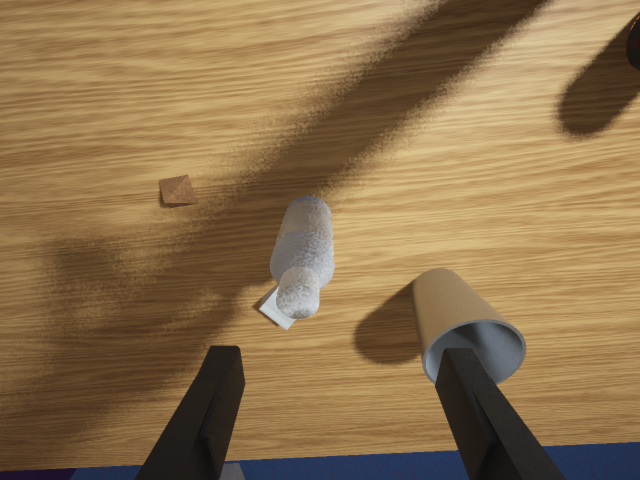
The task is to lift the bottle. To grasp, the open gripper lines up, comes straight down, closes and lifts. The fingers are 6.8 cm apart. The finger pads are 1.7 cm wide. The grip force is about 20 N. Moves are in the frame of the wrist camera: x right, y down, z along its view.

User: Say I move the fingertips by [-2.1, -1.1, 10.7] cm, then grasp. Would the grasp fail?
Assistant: No

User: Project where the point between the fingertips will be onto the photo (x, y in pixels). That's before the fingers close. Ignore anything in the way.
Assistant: [299, 287]
